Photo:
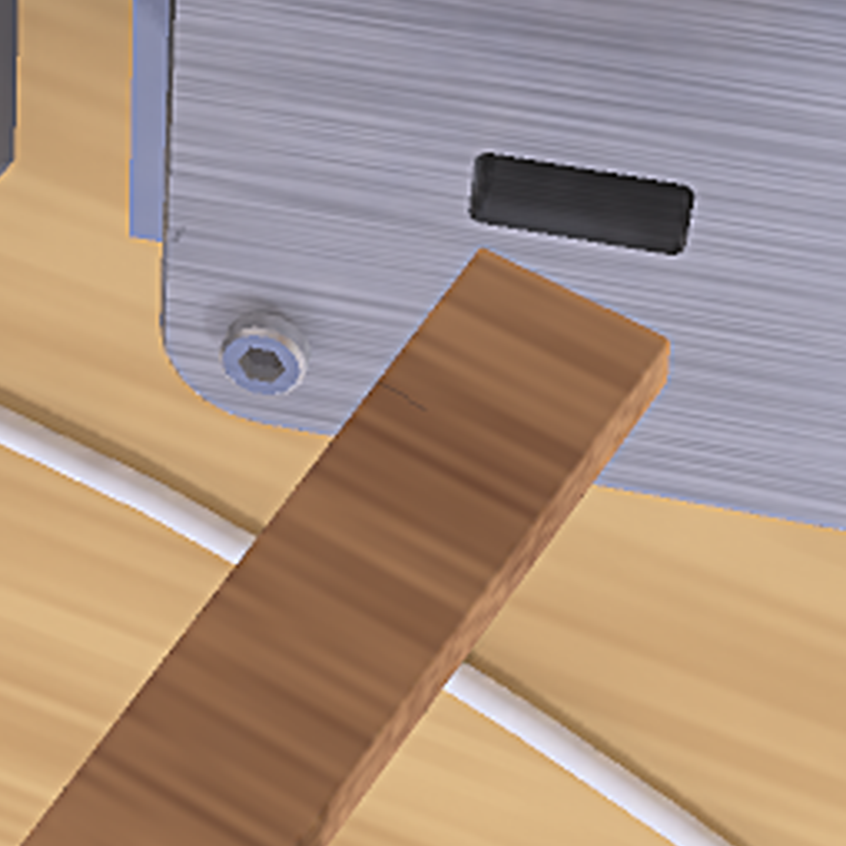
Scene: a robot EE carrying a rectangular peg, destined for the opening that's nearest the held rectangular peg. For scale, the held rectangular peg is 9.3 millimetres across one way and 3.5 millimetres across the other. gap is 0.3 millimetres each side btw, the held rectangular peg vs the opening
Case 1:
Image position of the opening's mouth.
[579, 204]

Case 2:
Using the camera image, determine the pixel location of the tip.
[572, 315]

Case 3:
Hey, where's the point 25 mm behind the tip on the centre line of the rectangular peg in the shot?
[240, 758]

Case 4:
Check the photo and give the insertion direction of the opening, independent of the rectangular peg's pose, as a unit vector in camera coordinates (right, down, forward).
[0.29, -0.70, 0.65]

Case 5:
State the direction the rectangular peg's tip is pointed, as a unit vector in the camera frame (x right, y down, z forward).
[0.60, -0.74, 0.32]

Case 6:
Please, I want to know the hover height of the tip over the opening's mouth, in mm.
11 mm

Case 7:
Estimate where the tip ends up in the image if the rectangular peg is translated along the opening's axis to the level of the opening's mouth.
[612, 156]

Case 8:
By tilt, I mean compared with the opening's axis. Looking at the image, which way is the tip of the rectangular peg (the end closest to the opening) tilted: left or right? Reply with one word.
right

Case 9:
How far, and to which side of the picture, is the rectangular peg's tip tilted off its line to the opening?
20° to the right

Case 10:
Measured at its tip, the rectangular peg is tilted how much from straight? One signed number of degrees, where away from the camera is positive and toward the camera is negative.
-17°

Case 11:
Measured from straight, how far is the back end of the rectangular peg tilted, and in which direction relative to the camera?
17°, away from the camera

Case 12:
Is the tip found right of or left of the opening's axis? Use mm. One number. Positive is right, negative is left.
1

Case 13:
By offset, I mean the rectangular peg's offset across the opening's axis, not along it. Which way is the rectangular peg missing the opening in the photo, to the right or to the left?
It's missing it to the right.

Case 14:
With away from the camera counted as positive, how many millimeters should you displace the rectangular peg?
3 mm
